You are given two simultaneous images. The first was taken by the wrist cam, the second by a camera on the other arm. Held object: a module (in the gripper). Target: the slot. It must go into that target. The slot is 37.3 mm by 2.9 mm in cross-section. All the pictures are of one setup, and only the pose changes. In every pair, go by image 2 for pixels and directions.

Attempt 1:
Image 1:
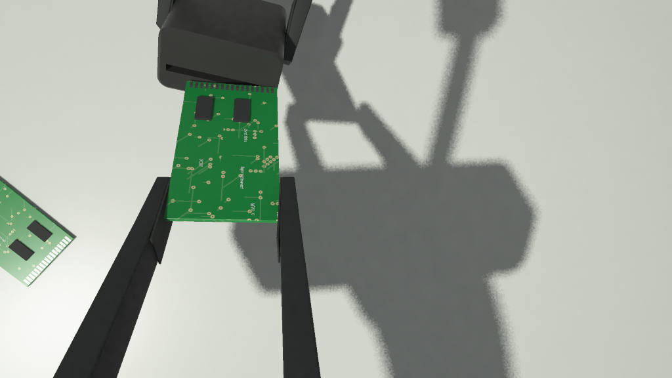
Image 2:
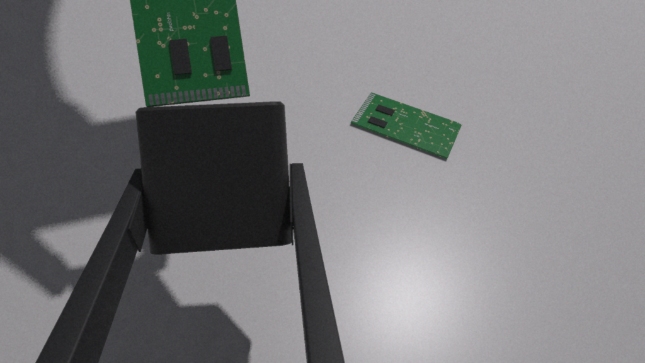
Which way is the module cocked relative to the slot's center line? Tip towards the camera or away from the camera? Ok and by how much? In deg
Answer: 8° towards

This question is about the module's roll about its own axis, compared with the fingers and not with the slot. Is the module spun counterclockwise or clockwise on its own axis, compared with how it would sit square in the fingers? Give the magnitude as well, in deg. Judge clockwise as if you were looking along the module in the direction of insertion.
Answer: 7° clockwise

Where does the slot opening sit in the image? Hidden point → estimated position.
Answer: [222, 106]

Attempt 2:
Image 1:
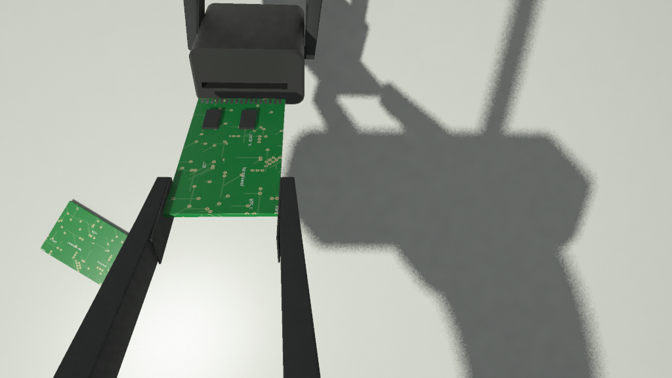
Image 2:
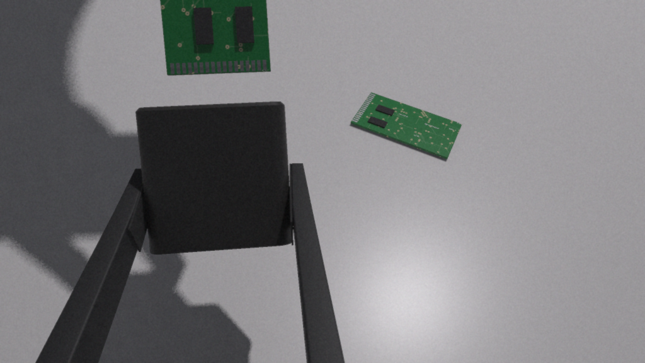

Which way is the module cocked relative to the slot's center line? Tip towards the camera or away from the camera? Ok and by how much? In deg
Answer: 0°

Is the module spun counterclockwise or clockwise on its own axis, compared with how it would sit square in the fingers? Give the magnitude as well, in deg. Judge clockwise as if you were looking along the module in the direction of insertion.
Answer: 0°

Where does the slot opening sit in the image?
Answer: [222, 106]

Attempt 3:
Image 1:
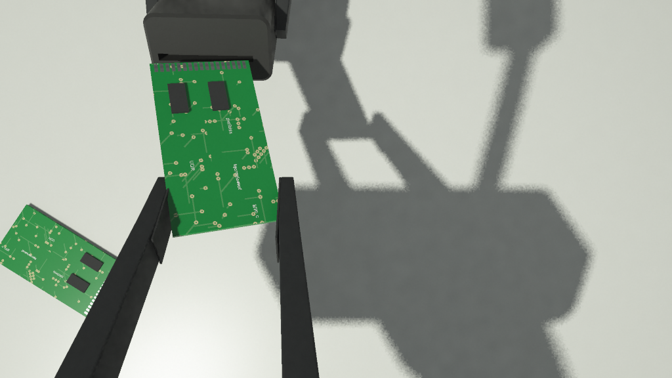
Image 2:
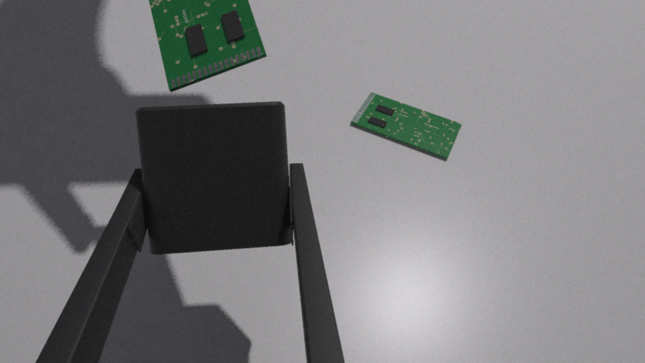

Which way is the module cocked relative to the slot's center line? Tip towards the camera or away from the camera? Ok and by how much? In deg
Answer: 31° towards

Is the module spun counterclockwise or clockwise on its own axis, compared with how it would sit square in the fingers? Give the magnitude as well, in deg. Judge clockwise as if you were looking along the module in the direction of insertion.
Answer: 12° clockwise

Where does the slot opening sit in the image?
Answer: [222, 106]
